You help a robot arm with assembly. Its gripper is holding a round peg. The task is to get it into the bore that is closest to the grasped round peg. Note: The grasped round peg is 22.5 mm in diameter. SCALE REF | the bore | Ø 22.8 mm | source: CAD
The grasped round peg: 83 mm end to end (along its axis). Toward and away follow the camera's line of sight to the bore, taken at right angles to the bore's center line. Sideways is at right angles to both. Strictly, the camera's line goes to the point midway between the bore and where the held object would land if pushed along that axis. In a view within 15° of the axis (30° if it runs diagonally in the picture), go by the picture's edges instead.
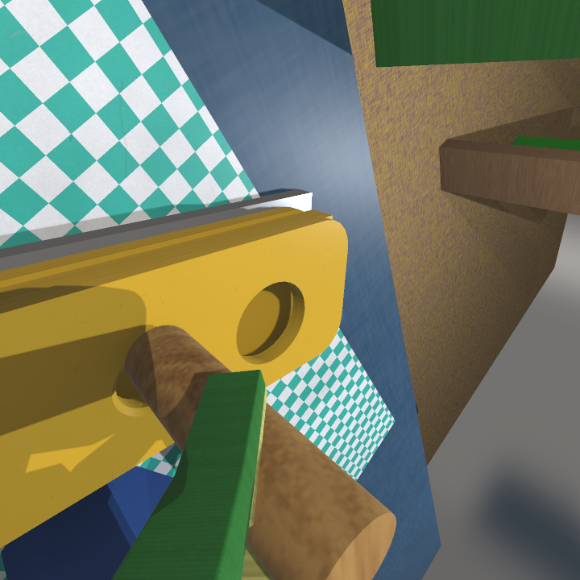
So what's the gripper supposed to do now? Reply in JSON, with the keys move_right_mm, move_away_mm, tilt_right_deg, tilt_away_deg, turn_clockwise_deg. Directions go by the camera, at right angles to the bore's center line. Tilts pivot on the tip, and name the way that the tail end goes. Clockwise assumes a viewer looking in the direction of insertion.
{"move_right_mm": -7.0, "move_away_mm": 9.2, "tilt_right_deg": 2, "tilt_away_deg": 3, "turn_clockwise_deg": 0}

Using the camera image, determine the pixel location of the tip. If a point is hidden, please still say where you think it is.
(160, 357)

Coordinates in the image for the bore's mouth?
(152, 381)

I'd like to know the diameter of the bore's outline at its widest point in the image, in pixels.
73 px

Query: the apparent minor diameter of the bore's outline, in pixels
49 px

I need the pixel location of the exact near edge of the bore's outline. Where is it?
(134, 362)

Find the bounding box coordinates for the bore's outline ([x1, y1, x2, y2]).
[118, 351, 182, 411]

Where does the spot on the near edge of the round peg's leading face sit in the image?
(141, 335)

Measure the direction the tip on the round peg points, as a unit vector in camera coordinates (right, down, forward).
[-0.65, -0.33, 0.69]

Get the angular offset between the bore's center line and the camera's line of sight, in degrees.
42 degrees

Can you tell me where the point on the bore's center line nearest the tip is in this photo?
(157, 387)
